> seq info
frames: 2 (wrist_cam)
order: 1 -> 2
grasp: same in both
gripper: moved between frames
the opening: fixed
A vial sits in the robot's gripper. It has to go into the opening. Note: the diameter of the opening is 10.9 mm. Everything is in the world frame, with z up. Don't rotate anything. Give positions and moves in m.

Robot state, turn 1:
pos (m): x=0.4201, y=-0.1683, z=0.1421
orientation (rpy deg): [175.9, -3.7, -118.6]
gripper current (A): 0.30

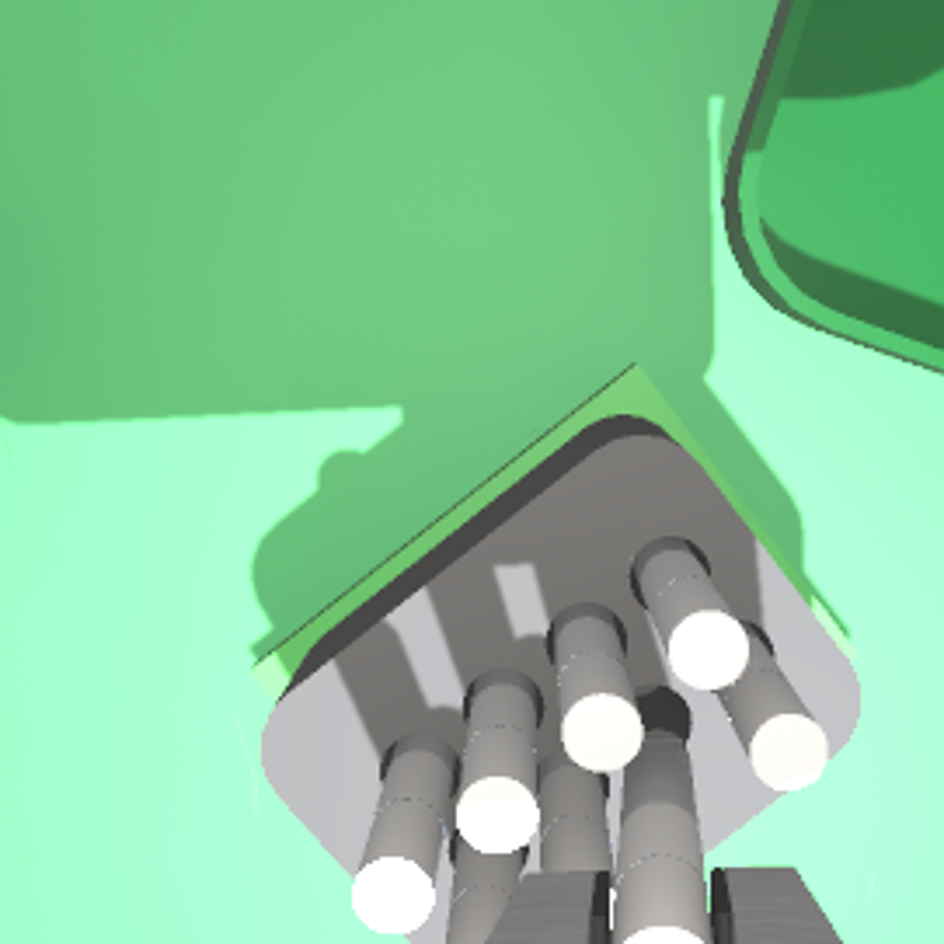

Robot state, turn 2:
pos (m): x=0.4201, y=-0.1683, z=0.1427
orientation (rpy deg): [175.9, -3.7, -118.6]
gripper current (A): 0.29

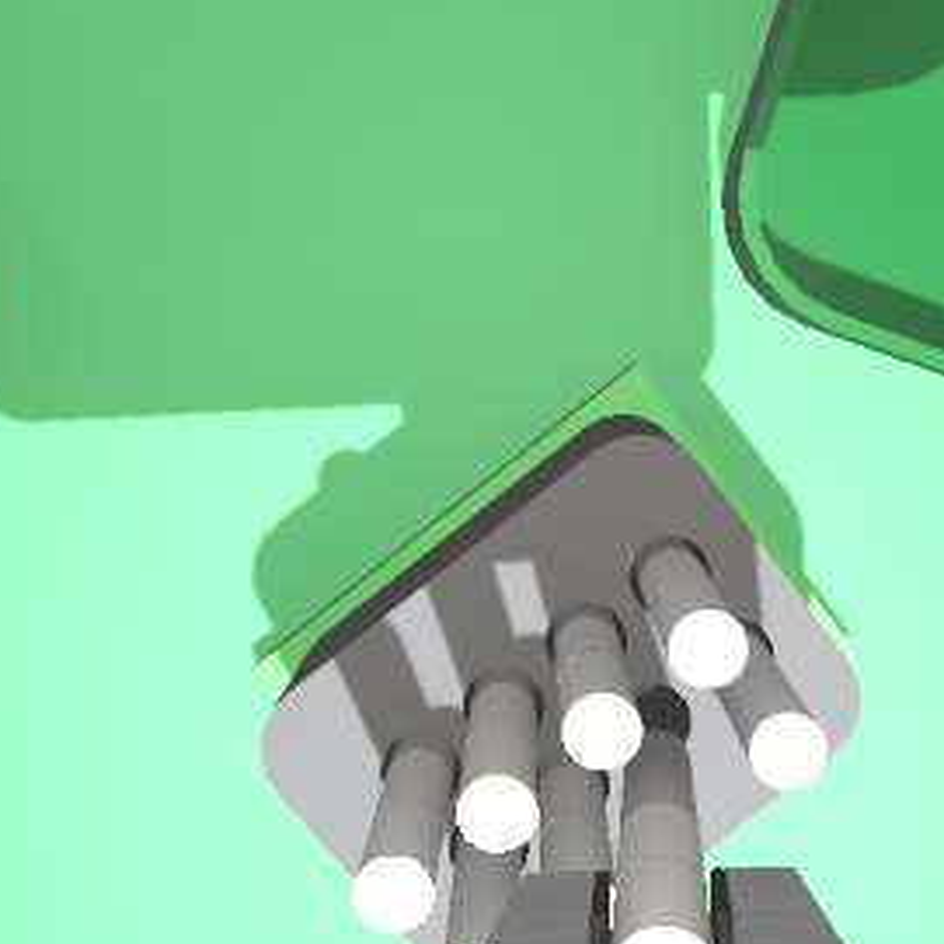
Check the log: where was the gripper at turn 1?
x=0.4201, y=-0.1683, z=0.1421
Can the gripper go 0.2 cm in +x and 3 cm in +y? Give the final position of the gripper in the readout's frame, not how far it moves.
x=0.4221, y=-0.1383, z=0.1427
